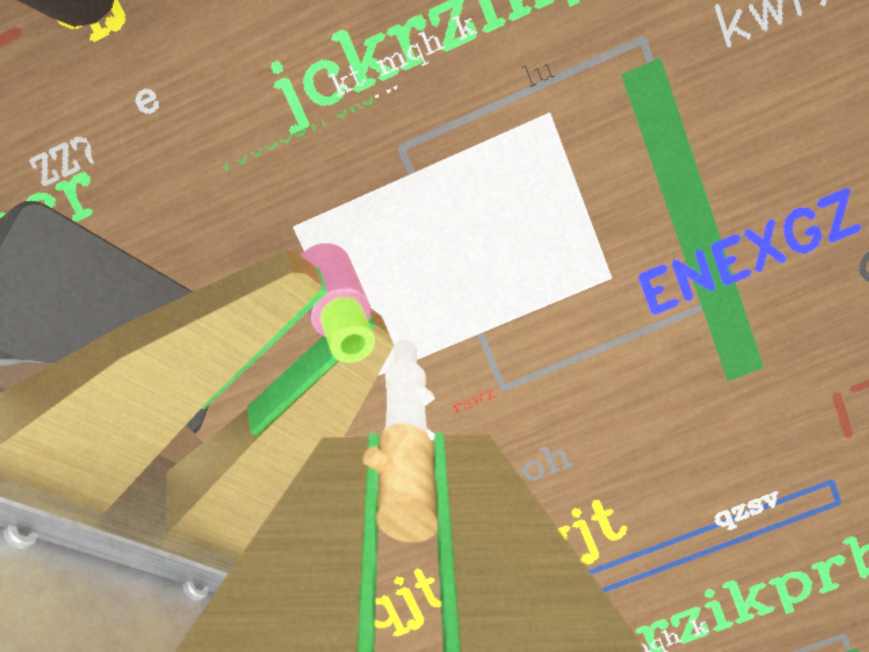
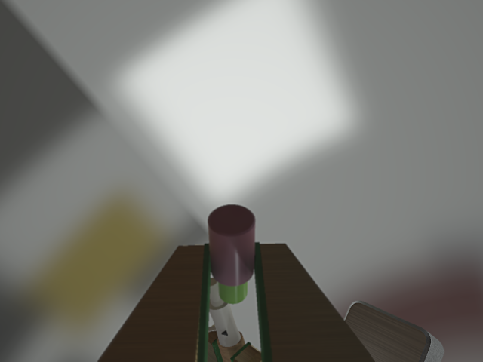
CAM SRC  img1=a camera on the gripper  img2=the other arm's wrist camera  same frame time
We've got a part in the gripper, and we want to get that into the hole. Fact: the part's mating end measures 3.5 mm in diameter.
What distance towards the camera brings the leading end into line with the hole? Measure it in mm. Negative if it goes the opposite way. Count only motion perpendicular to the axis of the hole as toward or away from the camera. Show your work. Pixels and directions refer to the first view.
The first view: leading end at (405, 348), hole at (352, 344)
The second view: leading end at (211, 281), hole at (232, 292)
Let g be the gap along the axis, d the offset away from the first view's camera, and s the offset to the right in the first view
s ≈ 7.3 mm
In the first view it looks 3.4 mm out along the axis: 0.63 g + 0.77 d - 0.04 s = 3.4
In the second view it looks -5.6 mm across the axis (right is positive): -0.9 d - 0.43 s = -5.6
Solving: g = 2.5 mm, d = 2.7 mm
So: 2.7

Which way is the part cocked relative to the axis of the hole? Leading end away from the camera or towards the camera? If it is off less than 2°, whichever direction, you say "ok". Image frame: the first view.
Away

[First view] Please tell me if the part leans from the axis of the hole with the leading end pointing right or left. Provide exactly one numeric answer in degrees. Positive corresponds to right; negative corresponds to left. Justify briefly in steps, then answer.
Leading end at (405, 348)
30 mm back along its center line: (407, 495)
If it were straight, that would be at (474, 493)
The difference has a component of 62.3 px left
At about 8.22 px/mm, that's 62.3 / 8.22 = 7.6 mm
Its rear end leans asin(7.6 / 30) = 15° that way, so its leading end points right
So: 15

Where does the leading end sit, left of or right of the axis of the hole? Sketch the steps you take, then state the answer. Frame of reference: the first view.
Leading end at (405, 348), hole at (352, 344)
Gap along the axis ≈ 2.5 mm
Pushed straight in, it lands at (400, 338)
Its miss has a component of 46.4 px right
Scale that way ≈ 6.37 px/mm
Offset = 46.4 / 6.37 = 7.3 mm
So: Right

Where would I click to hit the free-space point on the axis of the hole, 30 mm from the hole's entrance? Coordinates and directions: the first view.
(407, 489)

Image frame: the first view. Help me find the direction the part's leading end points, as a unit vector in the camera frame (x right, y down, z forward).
[-0.02, -0.56, 0.83]

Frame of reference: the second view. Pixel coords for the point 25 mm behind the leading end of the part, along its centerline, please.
(233, 348)

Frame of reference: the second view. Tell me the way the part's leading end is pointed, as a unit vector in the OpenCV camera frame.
[-0.23, -0.88, -0.42]

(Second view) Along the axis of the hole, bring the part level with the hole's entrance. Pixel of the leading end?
(210, 275)
